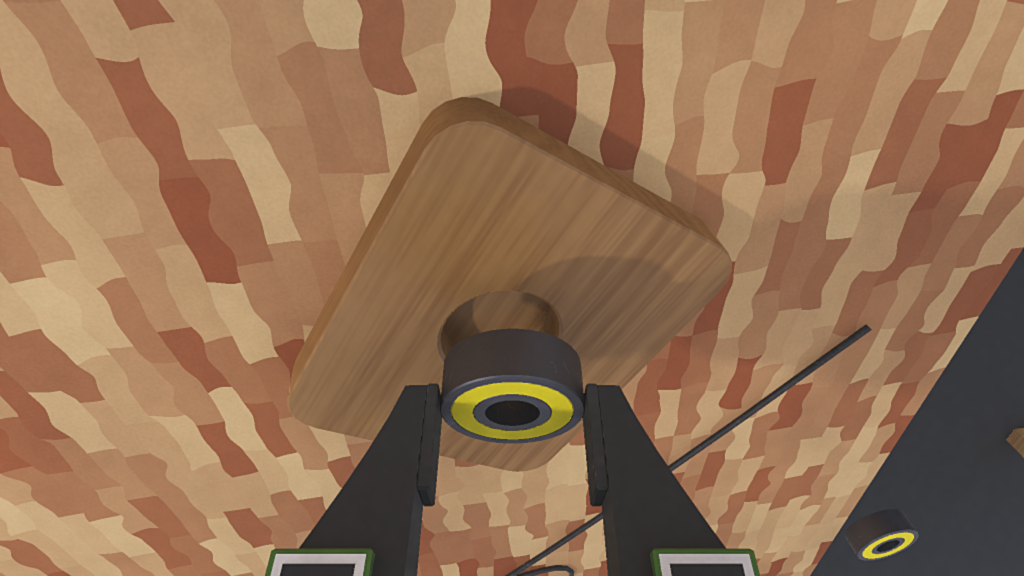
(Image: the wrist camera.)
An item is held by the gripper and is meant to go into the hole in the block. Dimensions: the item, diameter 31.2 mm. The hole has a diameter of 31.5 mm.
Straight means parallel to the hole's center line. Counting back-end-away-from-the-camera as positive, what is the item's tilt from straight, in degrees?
10 degrees
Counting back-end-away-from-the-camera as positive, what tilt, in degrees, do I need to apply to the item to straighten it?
-10 degrees
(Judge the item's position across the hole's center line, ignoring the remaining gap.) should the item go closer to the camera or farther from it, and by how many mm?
farther from the camera, 8.2 mm
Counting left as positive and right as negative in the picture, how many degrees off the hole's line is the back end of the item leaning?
10°
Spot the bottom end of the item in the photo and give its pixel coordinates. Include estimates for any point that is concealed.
(512,368)
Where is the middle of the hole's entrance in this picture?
(501,339)
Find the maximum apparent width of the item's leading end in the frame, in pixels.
137
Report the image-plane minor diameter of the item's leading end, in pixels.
72
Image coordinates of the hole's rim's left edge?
(442,351)
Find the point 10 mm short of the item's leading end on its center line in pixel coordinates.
(512,408)
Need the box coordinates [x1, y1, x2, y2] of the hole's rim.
[441, 292, 559, 380]
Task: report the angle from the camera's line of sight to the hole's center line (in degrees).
45
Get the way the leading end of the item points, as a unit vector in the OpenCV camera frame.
[0.00, -0.77, 0.64]
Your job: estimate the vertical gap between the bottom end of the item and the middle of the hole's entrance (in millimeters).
18.0
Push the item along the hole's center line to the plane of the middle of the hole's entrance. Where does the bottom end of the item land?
(501,315)
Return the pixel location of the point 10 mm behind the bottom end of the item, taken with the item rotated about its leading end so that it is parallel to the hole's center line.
(519,402)
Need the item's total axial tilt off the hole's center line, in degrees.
14
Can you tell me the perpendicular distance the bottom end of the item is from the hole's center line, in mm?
8.3
